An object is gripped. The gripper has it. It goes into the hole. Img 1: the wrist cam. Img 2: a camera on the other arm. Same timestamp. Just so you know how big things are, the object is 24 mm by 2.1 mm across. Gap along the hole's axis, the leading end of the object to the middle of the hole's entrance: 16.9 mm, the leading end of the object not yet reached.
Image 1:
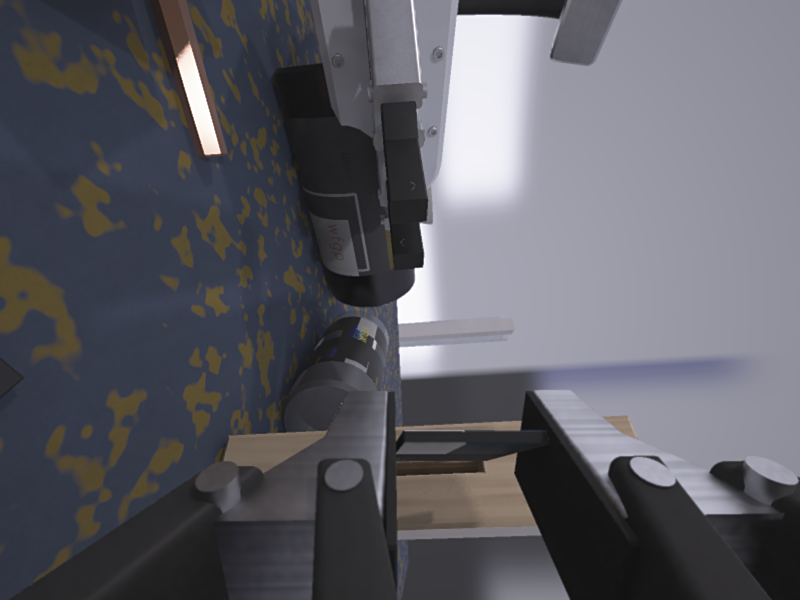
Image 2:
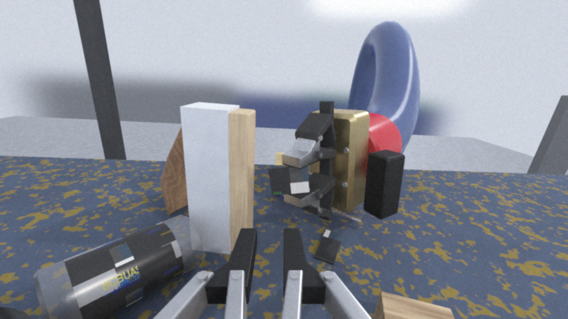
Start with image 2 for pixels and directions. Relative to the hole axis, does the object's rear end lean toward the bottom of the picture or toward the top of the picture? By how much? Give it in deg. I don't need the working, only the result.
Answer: Up, 12°
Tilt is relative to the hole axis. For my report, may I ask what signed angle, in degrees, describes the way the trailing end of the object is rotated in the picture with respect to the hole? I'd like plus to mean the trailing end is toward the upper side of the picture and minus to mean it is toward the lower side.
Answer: +12°
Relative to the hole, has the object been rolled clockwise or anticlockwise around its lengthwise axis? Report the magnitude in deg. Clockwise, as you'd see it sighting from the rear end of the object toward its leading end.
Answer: Clockwise, 1°
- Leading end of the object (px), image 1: x=438, y=456
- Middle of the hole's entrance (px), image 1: x=438, y=467
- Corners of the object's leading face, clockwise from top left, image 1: x=389, y=451, x=485, y=451, x=487, y=460, x=389, y=461
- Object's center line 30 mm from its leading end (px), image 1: x=474, y=438
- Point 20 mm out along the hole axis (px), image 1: x=438, y=453
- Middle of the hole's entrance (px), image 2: x=250, y=180
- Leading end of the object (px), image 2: x=270, y=182
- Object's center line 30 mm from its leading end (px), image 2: x=305, y=178
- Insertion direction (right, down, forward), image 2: [-0.99, -0.09, 0.07]
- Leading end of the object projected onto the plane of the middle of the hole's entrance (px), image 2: x=250, y=180
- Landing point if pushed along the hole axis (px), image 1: x=438, y=467
